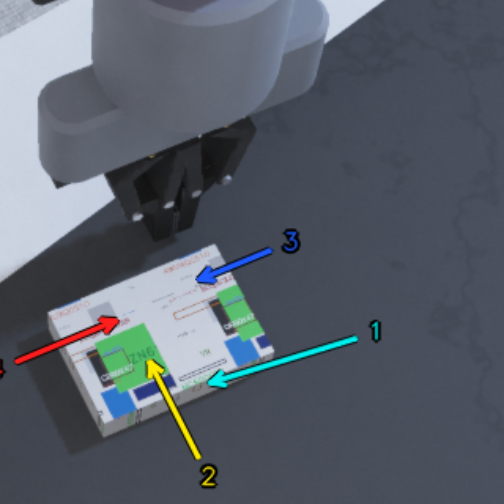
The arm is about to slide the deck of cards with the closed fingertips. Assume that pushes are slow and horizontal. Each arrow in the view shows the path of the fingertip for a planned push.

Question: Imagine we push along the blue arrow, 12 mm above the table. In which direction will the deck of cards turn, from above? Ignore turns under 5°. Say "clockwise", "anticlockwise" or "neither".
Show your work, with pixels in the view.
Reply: The push goes from (269, 250) to (199, 279).
In the view, it goes mostly left.
The center of mass is at (159, 339). Projected to the push's height, it's at (160, 335).
The push's line passes above the center of mass.
Pushing left, above the center of mass, turns it counterclockwise.
Answer: anticlockwise
